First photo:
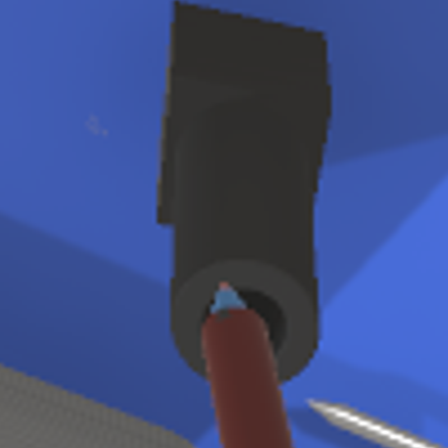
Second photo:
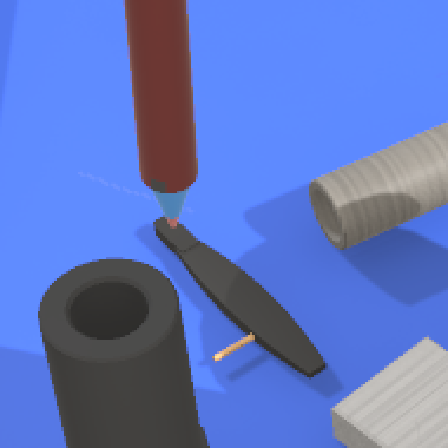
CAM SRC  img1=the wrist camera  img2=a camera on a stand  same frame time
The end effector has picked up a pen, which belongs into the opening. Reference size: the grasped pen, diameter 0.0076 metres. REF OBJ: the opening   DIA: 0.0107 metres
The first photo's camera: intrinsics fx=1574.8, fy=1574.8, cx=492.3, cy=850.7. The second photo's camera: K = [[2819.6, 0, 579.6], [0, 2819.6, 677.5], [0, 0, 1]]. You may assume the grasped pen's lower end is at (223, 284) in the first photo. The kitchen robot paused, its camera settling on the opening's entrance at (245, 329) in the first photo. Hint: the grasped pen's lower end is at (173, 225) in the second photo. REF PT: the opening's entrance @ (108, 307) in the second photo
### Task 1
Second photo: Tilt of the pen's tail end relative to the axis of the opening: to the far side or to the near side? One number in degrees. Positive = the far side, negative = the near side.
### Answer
-5.5
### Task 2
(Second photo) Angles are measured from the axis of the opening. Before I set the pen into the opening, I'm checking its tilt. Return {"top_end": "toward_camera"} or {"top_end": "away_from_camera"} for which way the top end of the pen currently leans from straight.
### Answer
{"top_end": "toward_camera"}
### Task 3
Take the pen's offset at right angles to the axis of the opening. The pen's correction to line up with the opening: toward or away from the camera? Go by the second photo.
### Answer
Toward
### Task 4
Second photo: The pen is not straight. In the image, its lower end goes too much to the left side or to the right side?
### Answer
left
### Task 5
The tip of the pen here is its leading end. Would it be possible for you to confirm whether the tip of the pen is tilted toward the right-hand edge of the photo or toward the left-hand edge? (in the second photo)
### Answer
It is tilted toward the left-hand edge.
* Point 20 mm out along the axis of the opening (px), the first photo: (248, 424)
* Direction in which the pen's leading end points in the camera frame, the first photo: [-0.22, -0.75, 0.62]
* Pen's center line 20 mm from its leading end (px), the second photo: (165, 125)
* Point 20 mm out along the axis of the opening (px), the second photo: (88, 201)
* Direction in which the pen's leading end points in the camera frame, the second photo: [-0.07, 0.51, 0.86]
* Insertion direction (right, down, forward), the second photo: [0.00, 0.58, 0.82]
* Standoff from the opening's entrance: 8.3 mm
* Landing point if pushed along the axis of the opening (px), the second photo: (180, 268)
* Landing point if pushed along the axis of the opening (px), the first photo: (223, 247)
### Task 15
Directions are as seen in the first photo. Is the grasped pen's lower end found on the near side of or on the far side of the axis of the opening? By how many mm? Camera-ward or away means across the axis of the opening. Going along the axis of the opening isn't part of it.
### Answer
Near side, 11.3 mm
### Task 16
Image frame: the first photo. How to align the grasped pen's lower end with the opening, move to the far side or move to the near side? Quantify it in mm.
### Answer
Far side, 11.3 mm
